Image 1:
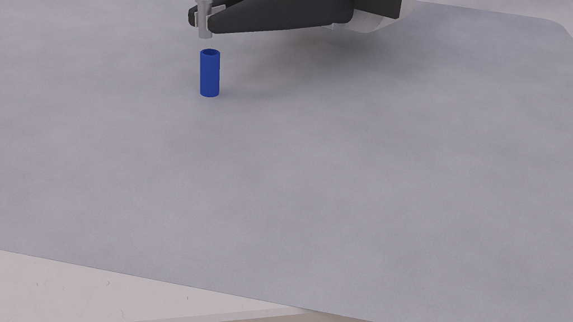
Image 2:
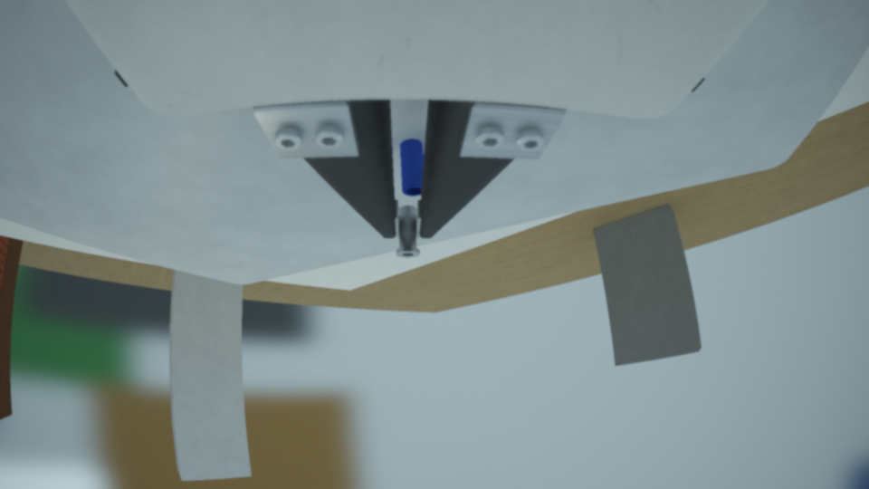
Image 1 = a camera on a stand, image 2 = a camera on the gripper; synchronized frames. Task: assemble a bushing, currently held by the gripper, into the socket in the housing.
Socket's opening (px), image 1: x=210, y=52
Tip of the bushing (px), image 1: x=205, y=36
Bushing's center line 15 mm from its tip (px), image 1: x=204, y=11
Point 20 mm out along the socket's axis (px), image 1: x=210, y=19
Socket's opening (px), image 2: x=414, y=191
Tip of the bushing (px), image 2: x=407, y=208
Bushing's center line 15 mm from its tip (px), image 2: x=407, y=238
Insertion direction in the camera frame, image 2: [-0.08, -0.95, 0.30]
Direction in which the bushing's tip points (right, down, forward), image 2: [-0.03, -0.95, 0.31]
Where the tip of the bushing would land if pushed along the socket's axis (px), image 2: x=406, y=192
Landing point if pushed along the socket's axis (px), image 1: x=205, y=50

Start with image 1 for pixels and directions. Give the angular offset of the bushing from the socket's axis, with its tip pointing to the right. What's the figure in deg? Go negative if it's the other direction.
2

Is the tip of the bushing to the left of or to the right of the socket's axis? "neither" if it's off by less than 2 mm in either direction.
Left

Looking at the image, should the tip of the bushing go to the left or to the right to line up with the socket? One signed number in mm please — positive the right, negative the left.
3

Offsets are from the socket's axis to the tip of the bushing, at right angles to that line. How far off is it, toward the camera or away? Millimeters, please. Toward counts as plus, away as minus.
-2 mm

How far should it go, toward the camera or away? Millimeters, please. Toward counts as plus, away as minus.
+2 mm

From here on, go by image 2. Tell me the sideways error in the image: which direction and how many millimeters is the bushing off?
Left, 4 mm

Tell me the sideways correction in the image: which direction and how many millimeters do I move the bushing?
Right, 4 mm

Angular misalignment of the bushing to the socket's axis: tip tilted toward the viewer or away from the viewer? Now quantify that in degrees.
0 degrees

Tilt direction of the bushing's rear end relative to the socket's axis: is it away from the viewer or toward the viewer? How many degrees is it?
0 degrees
